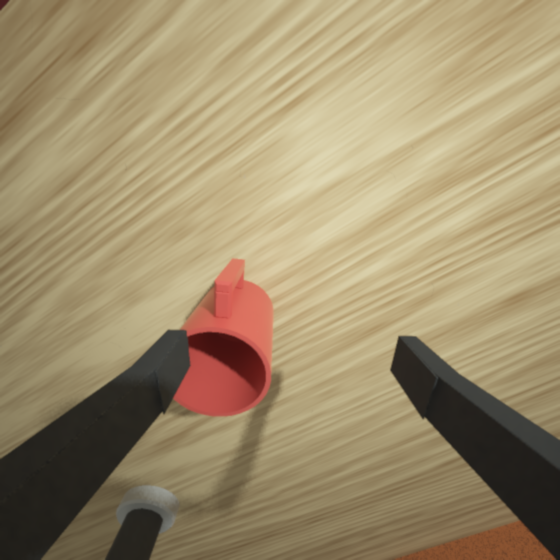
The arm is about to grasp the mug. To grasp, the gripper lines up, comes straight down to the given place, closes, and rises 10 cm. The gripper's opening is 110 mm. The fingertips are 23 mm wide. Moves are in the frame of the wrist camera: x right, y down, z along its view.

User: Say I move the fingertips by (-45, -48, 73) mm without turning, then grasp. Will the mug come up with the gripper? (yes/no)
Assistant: yes

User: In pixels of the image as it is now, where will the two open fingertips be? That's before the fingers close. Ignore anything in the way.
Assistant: (170, 265) and (298, 269)

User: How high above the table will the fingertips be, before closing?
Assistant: 40 mm

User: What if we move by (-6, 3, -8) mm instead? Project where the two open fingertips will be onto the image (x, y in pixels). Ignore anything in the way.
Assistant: (169, 359) and (390, 364)

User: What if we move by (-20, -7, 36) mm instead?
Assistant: (180, 322) and (338, 326)

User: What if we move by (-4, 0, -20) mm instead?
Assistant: (162, 361) and (407, 367)

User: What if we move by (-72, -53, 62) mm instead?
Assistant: (131, 259) and (267, 263)

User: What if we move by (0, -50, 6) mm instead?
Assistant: (193, 256) and (388, 262)

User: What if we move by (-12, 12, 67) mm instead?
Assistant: (207, 337) and (338, 341)

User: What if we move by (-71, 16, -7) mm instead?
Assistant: (39, 384) and (260, 389)

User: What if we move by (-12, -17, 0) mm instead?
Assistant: (166, 315) and (371, 321)
